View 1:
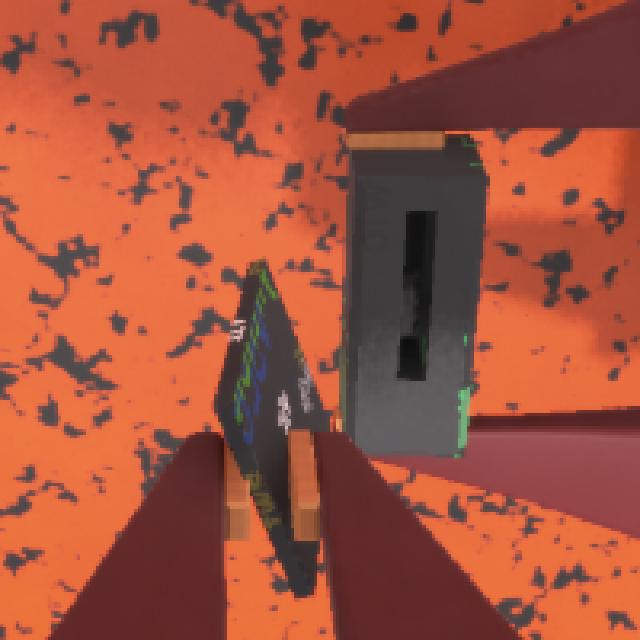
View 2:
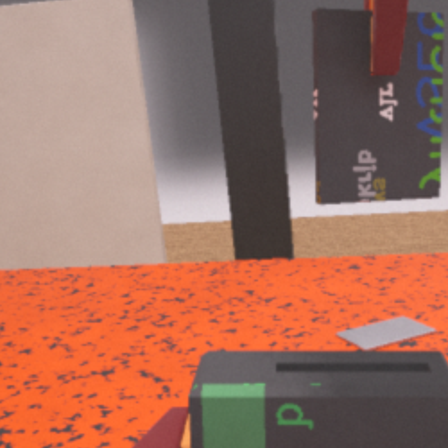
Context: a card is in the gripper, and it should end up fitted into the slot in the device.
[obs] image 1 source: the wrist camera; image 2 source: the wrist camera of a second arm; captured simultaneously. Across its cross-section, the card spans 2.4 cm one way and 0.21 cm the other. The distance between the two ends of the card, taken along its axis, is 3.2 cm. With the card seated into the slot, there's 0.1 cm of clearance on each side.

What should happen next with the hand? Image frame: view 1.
Tilt the card's back end 5 degrees right, pivoting on its leading end. Roll it 21 degrees clockwise, as seen from its back end. Shift the card 16.6 mm right and 8.1 mm to the far side. Then push it straight in.
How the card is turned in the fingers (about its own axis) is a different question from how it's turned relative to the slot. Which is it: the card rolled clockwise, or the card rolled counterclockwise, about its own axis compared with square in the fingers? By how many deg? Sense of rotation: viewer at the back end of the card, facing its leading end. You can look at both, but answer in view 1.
21 degrees counterclockwise
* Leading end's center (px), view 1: x=291, y=345
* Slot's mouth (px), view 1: x=416, y=298
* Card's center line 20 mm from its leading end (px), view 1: x=276, y=437
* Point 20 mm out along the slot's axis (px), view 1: x=432, y=368
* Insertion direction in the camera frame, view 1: [0.06, -0.41, 0.91]
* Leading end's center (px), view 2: x=379, y=201
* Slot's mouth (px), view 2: x=352, y=366
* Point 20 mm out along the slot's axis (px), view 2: x=355, y=251
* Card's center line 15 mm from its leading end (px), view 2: x=379, y=115
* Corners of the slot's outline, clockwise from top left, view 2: x=275, y=362, x=427, y=362, x=431, y=371, x=275, y=371
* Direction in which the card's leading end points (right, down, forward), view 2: [0.03, 0.97, 0.23]
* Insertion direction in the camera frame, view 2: [0.00, 0.95, 0.32]
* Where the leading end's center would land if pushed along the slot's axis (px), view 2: x=374, y=332
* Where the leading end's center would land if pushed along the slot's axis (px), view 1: x=290, y=259
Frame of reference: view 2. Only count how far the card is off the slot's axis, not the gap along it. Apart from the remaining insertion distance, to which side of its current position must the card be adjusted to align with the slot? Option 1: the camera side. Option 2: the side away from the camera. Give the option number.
1
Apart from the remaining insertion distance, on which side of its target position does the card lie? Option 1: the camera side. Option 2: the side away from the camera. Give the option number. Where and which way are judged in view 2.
2
